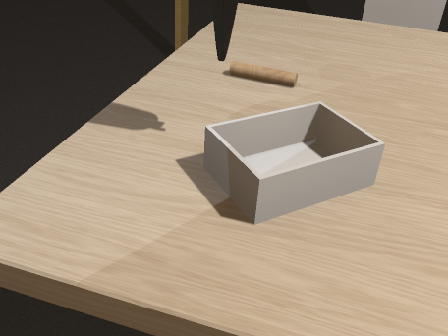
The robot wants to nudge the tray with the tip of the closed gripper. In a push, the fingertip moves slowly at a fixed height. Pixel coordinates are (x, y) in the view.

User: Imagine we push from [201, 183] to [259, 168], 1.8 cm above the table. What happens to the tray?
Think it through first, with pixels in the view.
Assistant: In the view, it goes mostly right.
The center of mass is at [290, 161].
The push's line passes through the center of mass.
Pushing right, through the center of mass, slides it with almost no turn.
Answer: It slides along with almost no turn.
